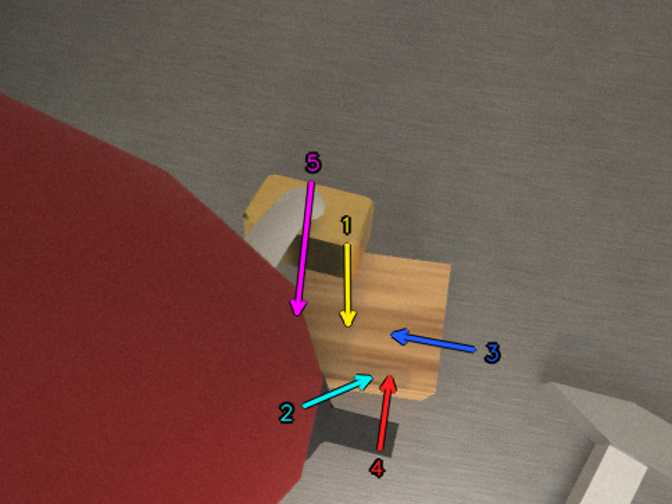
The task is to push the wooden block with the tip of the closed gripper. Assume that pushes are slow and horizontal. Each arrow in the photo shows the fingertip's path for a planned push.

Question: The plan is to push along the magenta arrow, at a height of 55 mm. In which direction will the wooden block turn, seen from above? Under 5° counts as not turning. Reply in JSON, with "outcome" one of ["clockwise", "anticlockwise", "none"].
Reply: {"outcome": "anticlockwise"}

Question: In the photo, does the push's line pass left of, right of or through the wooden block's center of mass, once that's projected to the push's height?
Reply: Left of it

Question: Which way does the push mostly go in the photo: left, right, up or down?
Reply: down

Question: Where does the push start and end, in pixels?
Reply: From [311, 182] to [297, 312]
